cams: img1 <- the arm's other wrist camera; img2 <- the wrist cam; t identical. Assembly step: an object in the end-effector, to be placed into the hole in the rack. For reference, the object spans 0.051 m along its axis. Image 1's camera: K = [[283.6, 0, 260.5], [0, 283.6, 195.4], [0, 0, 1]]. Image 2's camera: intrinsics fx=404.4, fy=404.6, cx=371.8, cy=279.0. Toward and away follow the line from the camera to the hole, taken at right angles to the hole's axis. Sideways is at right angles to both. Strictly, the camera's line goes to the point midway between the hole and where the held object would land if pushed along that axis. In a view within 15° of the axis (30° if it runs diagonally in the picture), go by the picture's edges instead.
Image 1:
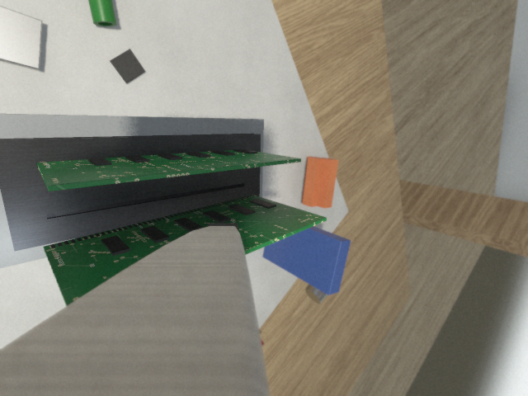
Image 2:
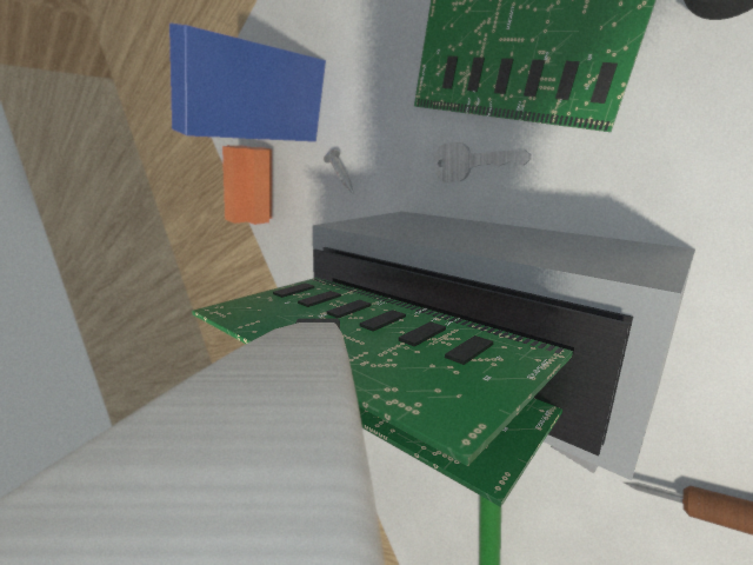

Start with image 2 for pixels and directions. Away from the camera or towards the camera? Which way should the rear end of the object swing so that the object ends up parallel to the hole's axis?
towards
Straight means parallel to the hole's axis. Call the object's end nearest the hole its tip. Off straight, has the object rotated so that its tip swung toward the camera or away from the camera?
Toward the camera
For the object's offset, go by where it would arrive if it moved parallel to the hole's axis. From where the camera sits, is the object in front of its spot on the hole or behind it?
in front
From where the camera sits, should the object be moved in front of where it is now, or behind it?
behind
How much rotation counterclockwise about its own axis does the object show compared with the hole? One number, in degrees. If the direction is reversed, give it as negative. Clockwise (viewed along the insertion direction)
2
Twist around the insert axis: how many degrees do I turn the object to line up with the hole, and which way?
2°, clockwise
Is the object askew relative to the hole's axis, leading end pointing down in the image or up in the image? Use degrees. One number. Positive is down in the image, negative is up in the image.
1
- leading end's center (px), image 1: (173, 215)
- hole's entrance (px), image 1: (166, 197)
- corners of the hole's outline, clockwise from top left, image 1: (52, 213), (241, 183), (241, 186), (53, 218)
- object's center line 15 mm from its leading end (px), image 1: (189, 224)
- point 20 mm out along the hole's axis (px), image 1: (184, 207)
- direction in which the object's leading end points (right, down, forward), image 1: [-0.68, -0.21, 0.71]
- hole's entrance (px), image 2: (428, 308)
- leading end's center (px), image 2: (414, 307)
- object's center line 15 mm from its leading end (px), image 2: (383, 320)
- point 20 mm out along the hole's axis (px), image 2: (394, 324)
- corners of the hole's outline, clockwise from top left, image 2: (335, 278), (566, 345), (565, 351), (335, 283)
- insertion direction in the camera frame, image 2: [0.64, -0.22, 0.74]
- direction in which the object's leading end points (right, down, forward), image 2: [0.68, -0.21, 0.71]
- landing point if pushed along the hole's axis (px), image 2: (437, 296)
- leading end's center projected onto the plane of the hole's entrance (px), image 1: (161, 208)
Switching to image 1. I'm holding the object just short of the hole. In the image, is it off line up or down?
down
